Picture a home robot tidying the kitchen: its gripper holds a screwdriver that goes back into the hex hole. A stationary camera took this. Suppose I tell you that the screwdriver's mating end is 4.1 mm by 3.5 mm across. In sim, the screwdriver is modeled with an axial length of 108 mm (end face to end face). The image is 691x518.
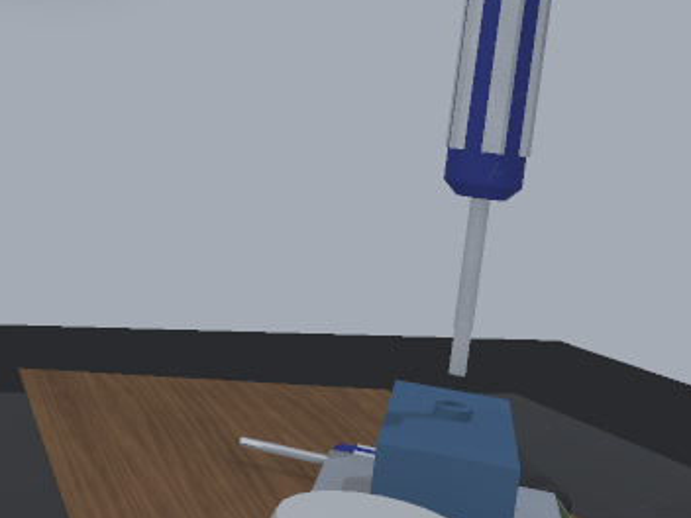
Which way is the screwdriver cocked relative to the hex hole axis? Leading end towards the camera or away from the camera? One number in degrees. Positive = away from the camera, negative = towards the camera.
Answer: 0
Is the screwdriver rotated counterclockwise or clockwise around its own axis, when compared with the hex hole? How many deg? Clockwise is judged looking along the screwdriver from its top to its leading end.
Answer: Can't tell exactly from this view: probably between 6° clockwise and 42° counterclockwise. A closer look or another angle would help.
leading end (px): (456, 374)
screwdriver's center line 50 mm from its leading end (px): (487, 148)
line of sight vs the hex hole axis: 77°
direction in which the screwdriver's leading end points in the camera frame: [-0.12, 0.99, 0.05]
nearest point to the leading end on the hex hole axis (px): (458, 374)
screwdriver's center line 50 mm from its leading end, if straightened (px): (487, 148)
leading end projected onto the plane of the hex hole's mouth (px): (452, 403)
